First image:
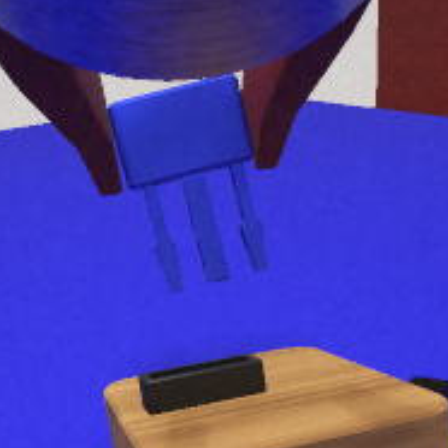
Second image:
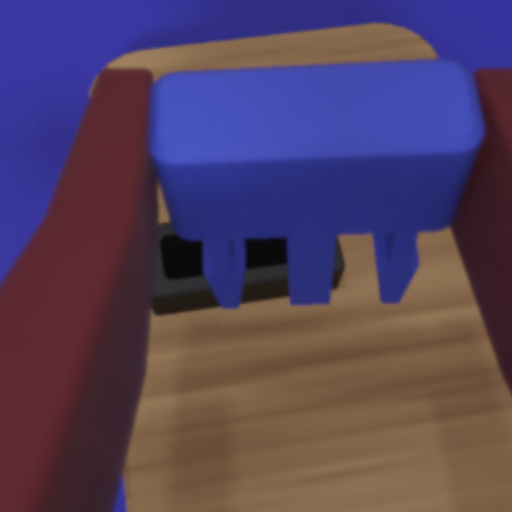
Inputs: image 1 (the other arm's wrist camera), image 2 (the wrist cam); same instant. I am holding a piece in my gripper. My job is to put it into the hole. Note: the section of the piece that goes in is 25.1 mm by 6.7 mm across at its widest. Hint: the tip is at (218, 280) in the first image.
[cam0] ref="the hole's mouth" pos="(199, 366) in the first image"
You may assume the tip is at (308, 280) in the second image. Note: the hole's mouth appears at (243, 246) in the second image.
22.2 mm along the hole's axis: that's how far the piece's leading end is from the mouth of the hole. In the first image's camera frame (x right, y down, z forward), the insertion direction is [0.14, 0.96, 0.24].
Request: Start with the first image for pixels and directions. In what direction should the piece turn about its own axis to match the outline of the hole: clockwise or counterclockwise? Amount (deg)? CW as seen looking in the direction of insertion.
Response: 9° counterclockwise
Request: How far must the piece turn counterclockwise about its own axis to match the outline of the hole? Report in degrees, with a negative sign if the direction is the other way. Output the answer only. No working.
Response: 9
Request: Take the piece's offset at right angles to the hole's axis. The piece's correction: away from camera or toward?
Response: Away from the camera.
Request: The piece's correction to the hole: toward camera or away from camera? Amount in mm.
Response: Away from camera, 13.5 mm.
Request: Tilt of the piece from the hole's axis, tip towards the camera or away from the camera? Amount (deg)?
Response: 0°
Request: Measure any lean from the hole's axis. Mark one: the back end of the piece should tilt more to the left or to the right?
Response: right
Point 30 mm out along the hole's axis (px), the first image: (181, 248)
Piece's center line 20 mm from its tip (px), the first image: (196, 193)
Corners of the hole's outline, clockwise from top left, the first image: (147, 374), (243, 355), (251, 359), (152, 379)
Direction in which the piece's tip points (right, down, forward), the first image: [0.24, 0.94, 0.24]
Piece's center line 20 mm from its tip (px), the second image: (309, 214)
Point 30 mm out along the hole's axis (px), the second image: (255, 154)
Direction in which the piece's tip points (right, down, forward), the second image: [0.08, 0.56, 0.82]
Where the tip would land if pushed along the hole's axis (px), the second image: (291, 334)
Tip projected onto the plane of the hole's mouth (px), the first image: (231, 373)
